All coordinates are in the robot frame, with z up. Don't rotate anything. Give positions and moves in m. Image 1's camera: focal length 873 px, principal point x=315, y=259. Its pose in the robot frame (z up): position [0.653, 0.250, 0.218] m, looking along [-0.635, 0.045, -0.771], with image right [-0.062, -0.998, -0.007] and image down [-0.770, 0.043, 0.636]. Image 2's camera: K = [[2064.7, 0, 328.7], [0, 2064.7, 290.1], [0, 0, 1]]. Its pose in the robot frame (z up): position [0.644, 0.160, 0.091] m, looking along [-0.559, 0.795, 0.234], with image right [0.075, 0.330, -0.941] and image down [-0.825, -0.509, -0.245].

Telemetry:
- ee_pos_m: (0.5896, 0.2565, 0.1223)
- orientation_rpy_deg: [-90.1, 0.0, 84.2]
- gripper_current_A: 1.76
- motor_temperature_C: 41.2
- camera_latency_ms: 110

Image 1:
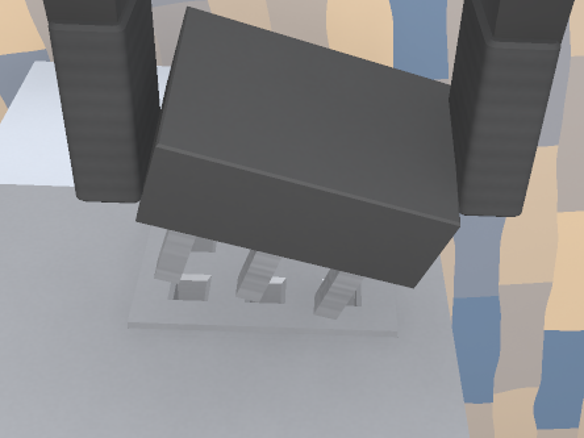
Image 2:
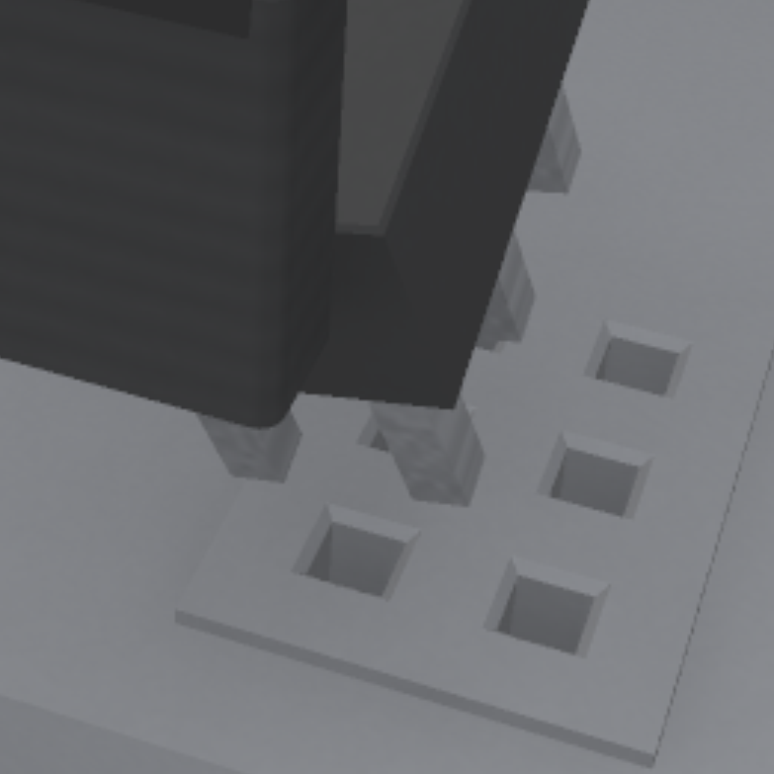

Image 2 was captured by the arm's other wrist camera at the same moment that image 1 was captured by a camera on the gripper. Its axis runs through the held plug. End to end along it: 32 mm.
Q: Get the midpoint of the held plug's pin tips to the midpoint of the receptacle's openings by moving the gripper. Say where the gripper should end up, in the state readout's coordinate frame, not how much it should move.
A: (0.5816, 0.2553, 0.1147)
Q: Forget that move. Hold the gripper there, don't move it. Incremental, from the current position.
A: (0.0000, 0.0000, 0.0000)
